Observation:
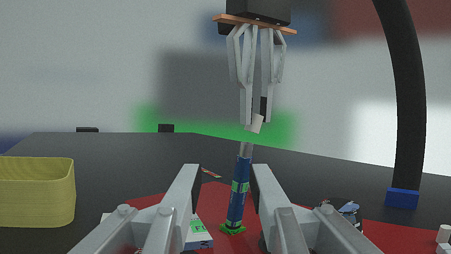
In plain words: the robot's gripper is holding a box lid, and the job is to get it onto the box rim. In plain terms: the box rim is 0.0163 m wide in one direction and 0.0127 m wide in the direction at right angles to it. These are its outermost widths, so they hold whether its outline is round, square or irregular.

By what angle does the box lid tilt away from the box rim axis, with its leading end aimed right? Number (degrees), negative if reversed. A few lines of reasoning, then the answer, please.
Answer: Leading end at (251, 131)
20 mm back along its center line: (255, 116)
If it were straight, that would be at (253, 116)
The difference has a component of 2.3 px right
At about 0.78 px/mm, that's 2.3 / 0.78 = 2.9 mm
Its rear end leans asin(2.9 / 20) = 8° that way, so its leading end points left
Answer: -8
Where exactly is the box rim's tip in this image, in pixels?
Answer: (247, 143)
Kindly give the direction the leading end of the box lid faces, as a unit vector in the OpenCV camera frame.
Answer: [-0.30, 0.96, 0.01]
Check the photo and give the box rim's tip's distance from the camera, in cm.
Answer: 28.0 cm
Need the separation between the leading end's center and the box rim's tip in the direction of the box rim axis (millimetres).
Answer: 11.3 mm
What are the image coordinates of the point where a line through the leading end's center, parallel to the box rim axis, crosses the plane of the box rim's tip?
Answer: (249, 140)
